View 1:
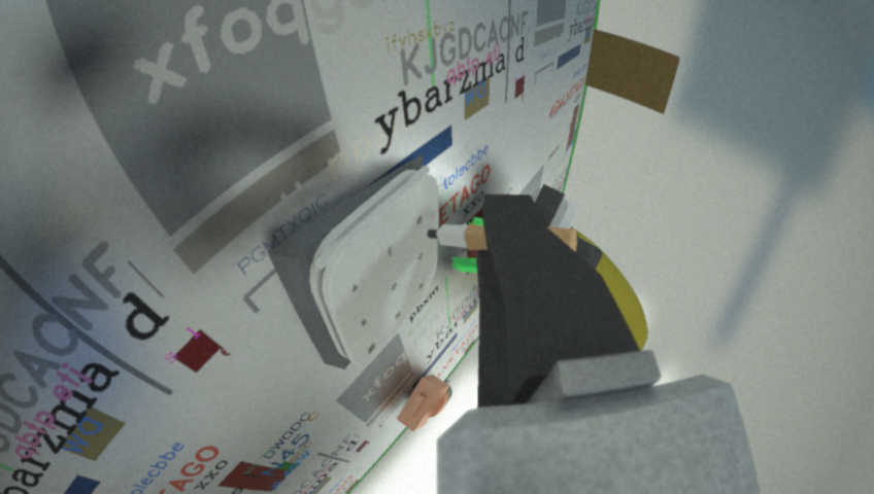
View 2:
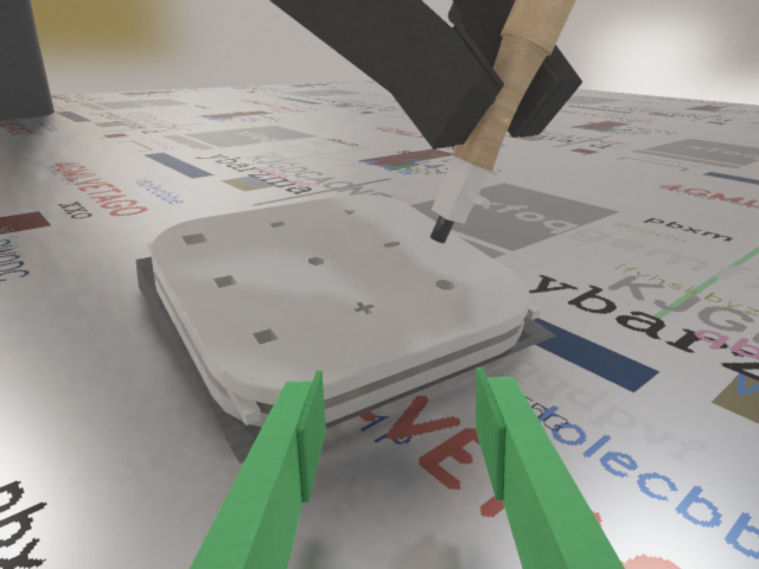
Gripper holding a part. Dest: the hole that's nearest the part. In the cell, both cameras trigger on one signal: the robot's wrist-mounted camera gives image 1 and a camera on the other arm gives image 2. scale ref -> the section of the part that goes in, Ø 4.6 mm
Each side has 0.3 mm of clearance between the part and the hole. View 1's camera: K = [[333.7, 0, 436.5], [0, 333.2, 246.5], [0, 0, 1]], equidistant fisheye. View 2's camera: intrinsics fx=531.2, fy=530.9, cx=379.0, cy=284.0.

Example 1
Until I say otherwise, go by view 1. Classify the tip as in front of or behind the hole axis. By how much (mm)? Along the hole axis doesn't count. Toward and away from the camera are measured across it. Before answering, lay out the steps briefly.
View 1: tip at [429, 233], hole at [419, 220]
View 2: tip at [437, 240], hole at [445, 284]
Let g be the gap along the axis, d the offset away from view 1's camera, and s the offset downward in view 1
s ≈ 4.3 mm
In view 1 it looks 6.7 mm out along the axis: 0.91 g + 0.42 d - 0.01 s = 6.7
In view 2 it looks 11.5 mm out along the axis: 0.86 g - 0.51 d + 0.01 s = 11.5
Solving: g = 10.0 mm, d = -5.6 mm
So: In front, 5.6 mm
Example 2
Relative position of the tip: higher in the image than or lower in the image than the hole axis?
Lower
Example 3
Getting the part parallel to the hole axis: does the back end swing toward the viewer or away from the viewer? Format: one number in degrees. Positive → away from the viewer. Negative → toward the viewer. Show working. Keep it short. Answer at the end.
If it were straight, the part would be seen about 68° from end-on
It's seen about 54° from end-on
Its back end leans 68 - 54 = 14° toward the viewer, so its tip points away from the viewer
So: 14
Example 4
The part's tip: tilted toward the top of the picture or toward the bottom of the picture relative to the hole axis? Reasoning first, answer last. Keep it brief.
Tip at [429, 233]
50 mm back along its center line: [531, 241]
If it were straight, that would be at [529, 273]
The difference has a component of 29.0 px toward the top of the picture
At about 2.4 px/mm, that's 29.0 / 2.4 = 12.1 mm
Its back end leans asin(12.1 / 50) = 14° that way, so its tip points toward the bottom of the picture
So: Down
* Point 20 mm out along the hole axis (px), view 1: [455, 233]
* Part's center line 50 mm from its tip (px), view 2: [521, 52]
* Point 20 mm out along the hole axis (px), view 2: [457, 216]
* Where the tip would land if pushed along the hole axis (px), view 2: [432, 272]
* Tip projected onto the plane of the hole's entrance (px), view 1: [411, 226]
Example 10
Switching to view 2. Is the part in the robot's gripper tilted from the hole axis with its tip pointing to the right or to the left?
Left
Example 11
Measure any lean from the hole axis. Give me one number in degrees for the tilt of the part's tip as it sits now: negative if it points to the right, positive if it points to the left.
+14°
